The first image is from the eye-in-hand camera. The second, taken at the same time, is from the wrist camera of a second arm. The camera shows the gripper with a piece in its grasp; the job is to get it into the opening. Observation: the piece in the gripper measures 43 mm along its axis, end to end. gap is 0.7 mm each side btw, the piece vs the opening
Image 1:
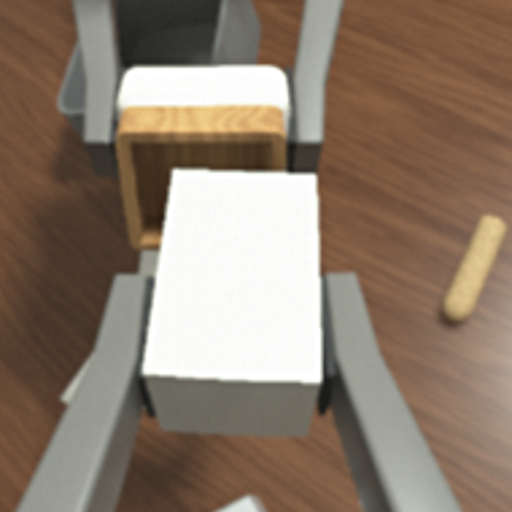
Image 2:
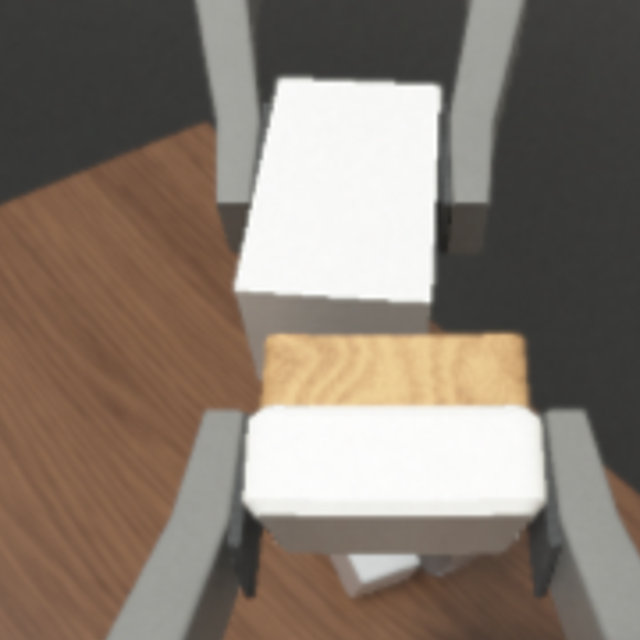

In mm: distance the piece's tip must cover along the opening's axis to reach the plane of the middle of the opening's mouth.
6 mm
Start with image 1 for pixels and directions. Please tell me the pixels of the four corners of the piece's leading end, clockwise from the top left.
[174, 170], [315, 175], [305, 255], [183, 250]
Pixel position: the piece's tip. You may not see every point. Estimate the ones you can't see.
[244, 216]
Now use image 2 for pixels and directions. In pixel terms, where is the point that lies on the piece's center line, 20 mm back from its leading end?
[348, 240]
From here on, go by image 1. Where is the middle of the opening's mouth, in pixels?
[202, 196]
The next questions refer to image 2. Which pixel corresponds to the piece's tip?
[336, 344]
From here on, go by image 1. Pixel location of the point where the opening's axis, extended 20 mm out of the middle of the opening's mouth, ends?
[199, 265]
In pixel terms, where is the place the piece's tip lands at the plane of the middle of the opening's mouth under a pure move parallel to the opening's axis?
[244, 198]
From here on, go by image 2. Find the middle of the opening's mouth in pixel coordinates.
[394, 379]
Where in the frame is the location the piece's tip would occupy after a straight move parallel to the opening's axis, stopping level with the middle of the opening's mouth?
[335, 380]
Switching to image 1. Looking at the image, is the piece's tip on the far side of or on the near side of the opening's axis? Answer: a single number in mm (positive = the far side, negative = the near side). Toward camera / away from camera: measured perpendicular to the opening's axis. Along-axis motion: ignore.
0
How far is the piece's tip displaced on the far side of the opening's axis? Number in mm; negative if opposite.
0
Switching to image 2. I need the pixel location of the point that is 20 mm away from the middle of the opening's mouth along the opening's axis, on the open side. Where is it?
[394, 260]
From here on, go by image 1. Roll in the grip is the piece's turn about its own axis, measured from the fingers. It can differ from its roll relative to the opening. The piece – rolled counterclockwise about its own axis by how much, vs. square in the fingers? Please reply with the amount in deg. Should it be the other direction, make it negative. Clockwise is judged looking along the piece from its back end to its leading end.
0
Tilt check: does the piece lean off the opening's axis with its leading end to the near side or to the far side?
Near side
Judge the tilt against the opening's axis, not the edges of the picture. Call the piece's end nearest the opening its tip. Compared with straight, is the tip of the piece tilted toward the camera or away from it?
The tip is tilted 8° toward the camera.
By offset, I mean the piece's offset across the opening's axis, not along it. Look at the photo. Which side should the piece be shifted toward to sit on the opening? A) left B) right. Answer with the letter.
A
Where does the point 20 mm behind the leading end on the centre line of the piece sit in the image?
[239, 297]
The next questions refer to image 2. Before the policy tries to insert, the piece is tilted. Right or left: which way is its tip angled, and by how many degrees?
Left, 4 degrees
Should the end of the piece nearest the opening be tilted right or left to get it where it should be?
right
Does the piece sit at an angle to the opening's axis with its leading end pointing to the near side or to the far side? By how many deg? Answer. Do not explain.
8° to the near side
